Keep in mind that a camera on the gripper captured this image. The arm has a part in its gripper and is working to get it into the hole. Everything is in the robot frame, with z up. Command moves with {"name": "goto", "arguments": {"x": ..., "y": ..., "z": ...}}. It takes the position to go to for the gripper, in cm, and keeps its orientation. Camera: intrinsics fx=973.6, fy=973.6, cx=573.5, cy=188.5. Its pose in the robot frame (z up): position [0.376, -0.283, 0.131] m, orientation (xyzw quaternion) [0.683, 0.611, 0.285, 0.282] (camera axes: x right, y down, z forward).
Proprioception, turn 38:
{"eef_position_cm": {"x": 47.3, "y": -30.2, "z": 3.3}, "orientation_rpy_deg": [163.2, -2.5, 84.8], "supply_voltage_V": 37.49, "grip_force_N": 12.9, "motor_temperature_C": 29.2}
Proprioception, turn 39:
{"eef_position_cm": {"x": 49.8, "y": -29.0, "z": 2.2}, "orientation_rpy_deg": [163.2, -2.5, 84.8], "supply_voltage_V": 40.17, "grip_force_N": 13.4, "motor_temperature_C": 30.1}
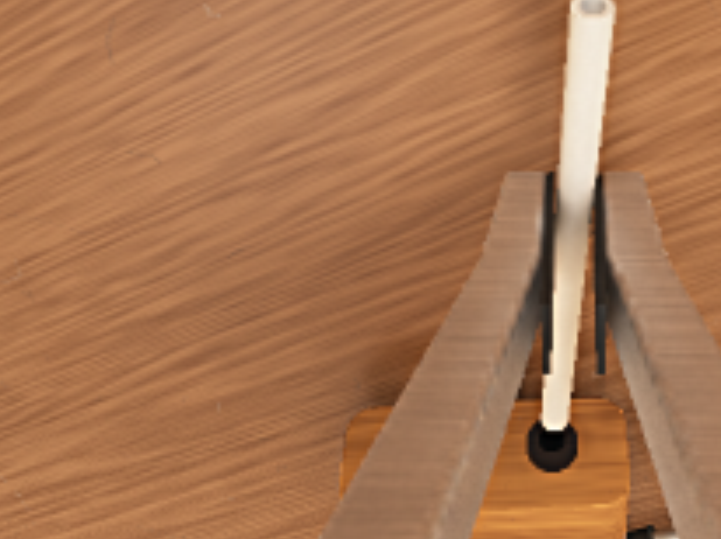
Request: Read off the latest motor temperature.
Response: 30.1 C
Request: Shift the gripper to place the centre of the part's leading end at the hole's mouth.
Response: {"name": "goto", "arguments": {"x": 51.0, "y": -29.2, "z": 2.0}}
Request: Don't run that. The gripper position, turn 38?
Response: {"x": 47.3, "y": -30.2, "z": 3.3}
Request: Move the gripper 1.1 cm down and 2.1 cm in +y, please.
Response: {"name": "goto", "arguments": {"x": 49.8, "y": -26.9, "z": 1.1}}
